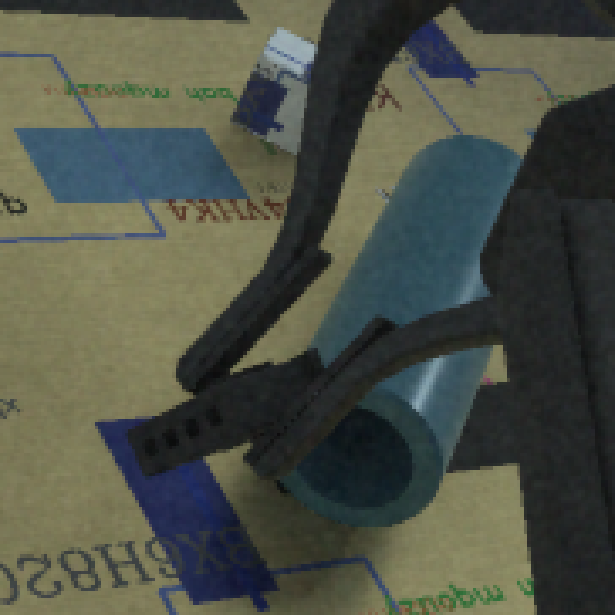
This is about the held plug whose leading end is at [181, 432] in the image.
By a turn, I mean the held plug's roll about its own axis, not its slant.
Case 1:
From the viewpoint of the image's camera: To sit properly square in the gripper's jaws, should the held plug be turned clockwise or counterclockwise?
counterclockwise
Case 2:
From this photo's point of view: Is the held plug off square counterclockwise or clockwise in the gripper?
clockwise
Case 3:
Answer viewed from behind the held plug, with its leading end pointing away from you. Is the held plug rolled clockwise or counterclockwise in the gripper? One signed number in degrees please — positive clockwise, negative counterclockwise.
-27
